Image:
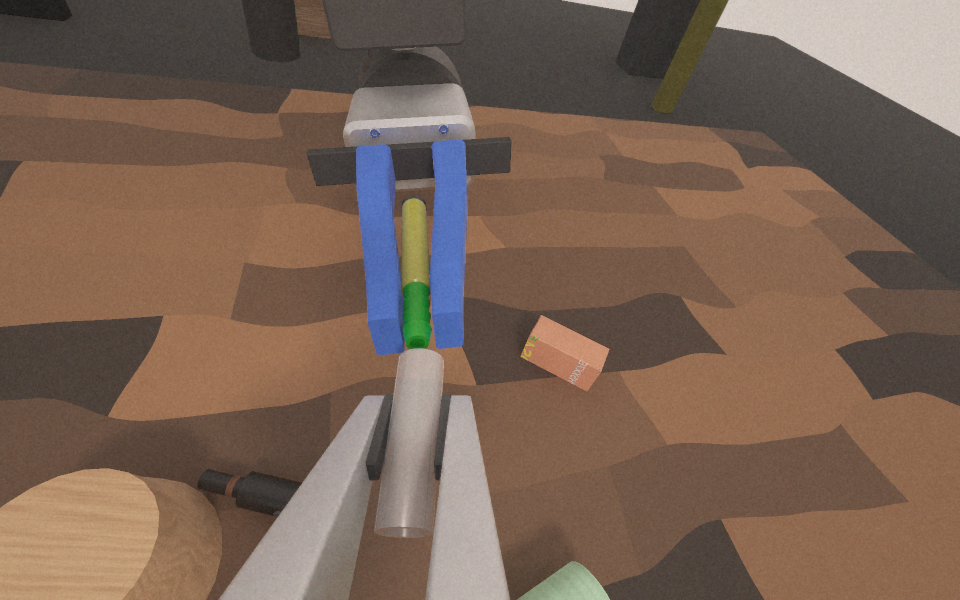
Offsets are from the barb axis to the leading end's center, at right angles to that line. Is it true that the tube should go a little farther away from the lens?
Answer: No

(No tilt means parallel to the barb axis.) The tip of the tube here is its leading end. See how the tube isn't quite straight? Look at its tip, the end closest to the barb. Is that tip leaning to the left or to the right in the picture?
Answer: Right

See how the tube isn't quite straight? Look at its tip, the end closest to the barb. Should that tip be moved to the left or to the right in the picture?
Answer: Left

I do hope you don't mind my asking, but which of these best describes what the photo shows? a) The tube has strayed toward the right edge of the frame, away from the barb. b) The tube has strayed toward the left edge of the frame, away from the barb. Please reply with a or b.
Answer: a

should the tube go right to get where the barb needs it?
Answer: no

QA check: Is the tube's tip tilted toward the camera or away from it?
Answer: The tip is tilted 8° toward the camera.

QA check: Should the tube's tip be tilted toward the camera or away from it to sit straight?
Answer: The tip should be tilted 8° away from the camera.

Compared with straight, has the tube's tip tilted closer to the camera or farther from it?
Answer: Closer to the camera.
